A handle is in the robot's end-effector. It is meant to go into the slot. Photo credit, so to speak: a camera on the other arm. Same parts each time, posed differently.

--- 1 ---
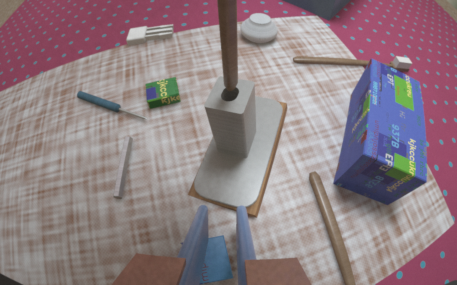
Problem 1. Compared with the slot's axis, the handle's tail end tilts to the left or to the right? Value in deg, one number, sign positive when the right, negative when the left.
+4
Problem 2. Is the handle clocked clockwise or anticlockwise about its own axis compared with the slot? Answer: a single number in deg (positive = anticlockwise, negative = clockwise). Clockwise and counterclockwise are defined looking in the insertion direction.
-28
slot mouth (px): [230, 93]
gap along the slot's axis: 1 mm

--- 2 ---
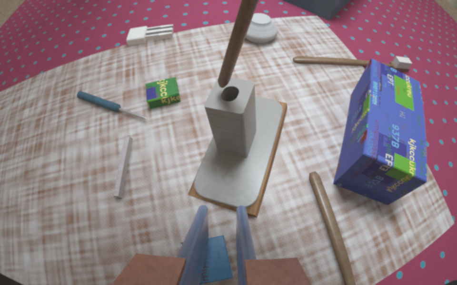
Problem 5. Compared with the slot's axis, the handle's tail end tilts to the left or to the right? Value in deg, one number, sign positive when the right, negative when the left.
+17
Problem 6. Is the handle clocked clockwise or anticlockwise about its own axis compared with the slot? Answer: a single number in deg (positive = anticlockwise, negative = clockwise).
-2
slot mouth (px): [230, 93]
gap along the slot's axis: 6 mm

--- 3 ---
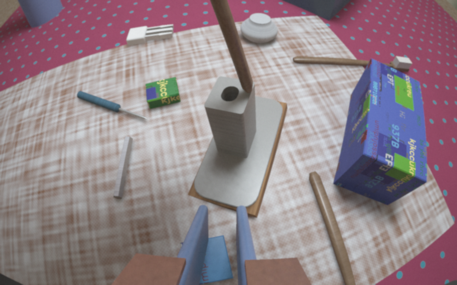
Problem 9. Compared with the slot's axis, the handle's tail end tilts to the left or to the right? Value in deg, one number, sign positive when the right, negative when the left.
-10
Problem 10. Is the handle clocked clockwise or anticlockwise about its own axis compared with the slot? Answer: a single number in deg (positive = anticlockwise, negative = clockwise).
+9
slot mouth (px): [230, 93]
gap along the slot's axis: 2 mm

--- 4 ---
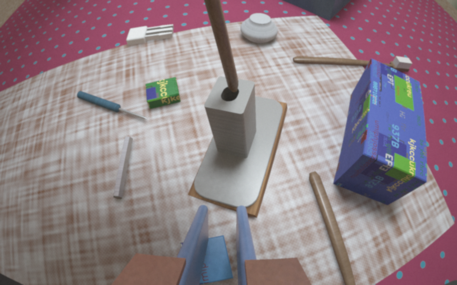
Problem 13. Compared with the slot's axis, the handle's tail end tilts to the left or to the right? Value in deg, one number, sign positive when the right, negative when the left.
-4
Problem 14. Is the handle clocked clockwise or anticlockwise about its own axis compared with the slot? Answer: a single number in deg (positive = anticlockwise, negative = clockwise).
+17
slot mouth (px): [230, 93]
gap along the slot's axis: 0 mm

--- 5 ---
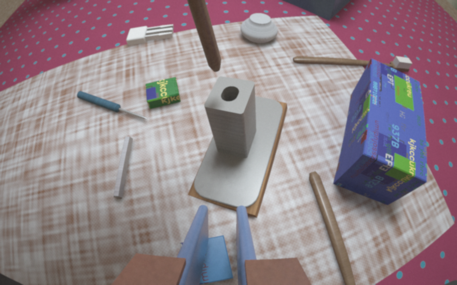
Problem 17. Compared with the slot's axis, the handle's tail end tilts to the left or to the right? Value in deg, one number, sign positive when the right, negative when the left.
-5
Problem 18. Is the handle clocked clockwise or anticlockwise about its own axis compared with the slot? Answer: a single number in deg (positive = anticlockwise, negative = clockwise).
+10
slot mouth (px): [230, 93]
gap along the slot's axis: 20 mm

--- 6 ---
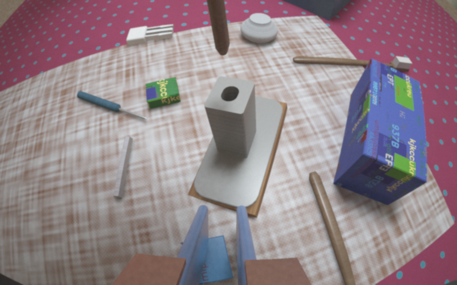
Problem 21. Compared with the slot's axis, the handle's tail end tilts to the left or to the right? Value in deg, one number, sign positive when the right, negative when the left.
0
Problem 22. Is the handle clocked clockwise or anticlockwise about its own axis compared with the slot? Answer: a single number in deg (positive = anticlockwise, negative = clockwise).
0
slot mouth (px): [230, 93]
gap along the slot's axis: 27 mm

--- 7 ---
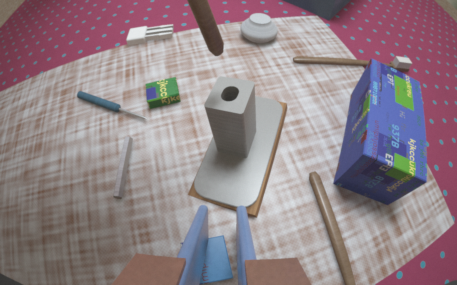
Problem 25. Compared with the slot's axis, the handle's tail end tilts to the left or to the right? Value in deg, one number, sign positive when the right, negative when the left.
-10
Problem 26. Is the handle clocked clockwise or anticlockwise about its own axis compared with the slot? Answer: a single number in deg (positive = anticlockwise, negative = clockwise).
-24
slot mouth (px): [230, 93]
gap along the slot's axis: 25 mm

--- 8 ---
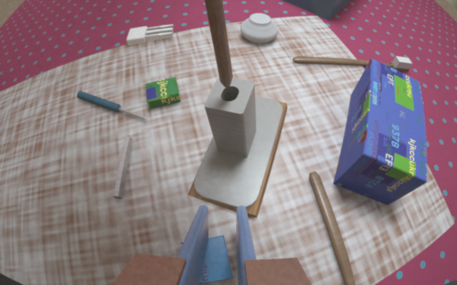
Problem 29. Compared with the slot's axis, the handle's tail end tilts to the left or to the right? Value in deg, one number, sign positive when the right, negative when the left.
0
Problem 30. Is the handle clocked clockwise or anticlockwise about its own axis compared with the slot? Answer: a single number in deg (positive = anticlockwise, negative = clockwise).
0
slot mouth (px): [230, 93]
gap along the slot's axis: 9 mm
